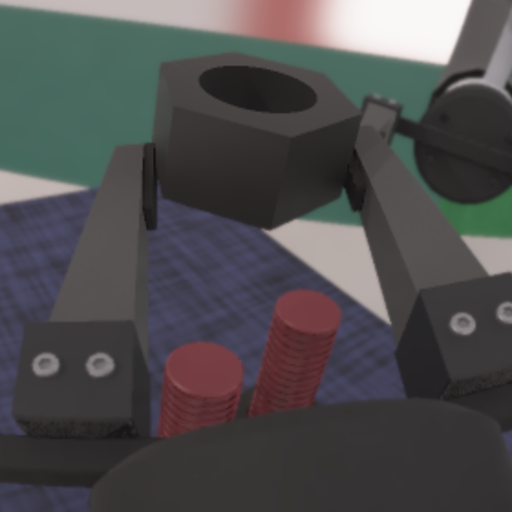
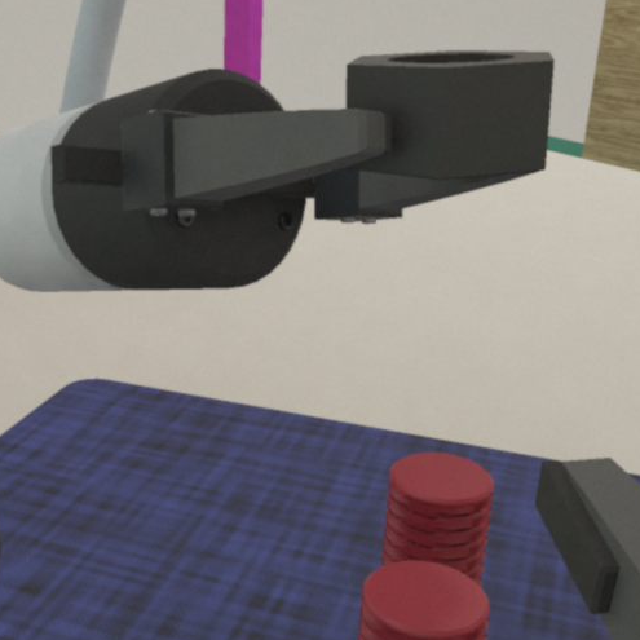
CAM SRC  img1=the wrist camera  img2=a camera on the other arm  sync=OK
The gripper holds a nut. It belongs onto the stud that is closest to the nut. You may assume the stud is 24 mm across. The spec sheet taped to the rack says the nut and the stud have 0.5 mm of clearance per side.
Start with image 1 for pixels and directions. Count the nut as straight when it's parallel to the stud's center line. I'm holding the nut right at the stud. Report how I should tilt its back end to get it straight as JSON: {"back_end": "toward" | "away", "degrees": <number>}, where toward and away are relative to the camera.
{"back_end": "away", "degrees": 3}
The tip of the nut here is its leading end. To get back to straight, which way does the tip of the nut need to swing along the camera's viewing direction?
Toward the camera
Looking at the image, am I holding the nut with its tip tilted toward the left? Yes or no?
Yes
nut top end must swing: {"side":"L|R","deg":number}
{"side":"L","deg":2}
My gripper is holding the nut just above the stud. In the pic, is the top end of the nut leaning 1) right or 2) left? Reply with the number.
1
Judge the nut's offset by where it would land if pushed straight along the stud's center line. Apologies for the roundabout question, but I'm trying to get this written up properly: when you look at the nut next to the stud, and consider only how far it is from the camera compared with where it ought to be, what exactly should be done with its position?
Move it farther from the camera
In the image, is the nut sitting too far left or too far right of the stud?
Right
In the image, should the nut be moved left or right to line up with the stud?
Left
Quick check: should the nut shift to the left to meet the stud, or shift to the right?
It should shift to the left.
